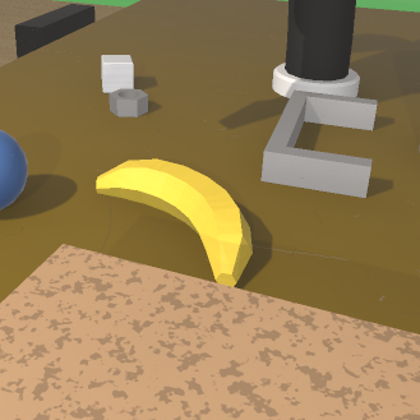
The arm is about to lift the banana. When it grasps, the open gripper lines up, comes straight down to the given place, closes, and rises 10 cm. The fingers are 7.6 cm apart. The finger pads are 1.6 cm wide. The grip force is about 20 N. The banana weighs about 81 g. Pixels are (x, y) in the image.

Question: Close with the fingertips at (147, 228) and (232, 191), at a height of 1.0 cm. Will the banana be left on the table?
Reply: No
